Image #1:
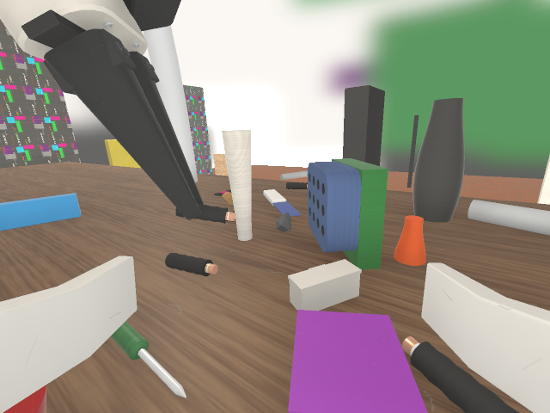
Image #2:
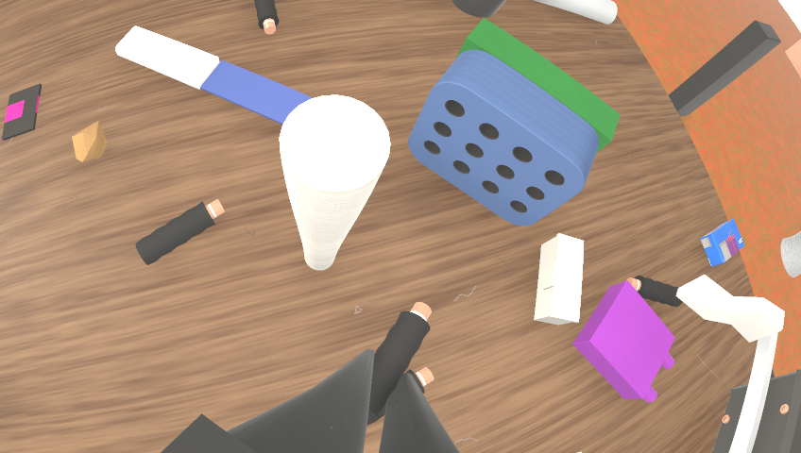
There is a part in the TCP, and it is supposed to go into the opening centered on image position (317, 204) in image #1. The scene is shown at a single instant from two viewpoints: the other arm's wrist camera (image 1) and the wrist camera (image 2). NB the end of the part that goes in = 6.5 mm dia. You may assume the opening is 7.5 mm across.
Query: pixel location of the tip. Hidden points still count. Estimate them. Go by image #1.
(234, 217)
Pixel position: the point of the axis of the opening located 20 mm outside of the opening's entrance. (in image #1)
(291, 206)
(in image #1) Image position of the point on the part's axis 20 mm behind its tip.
(208, 213)
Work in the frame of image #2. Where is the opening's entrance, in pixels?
(505, 172)
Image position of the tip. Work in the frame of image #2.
(423, 307)
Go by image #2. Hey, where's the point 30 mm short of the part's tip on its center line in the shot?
(380, 377)
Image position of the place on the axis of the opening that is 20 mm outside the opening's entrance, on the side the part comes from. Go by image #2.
(484, 209)
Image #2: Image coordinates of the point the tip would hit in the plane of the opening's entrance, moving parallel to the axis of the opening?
(498, 177)
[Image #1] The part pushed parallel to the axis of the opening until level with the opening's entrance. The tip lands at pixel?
(317, 211)
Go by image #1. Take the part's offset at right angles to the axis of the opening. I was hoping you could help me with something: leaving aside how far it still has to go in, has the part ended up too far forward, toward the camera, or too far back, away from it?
back
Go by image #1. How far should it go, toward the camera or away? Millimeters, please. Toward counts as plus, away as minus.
+2.0 mm
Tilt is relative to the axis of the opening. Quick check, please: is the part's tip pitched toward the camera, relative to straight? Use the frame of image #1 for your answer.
No
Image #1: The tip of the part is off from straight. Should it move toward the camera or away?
toward
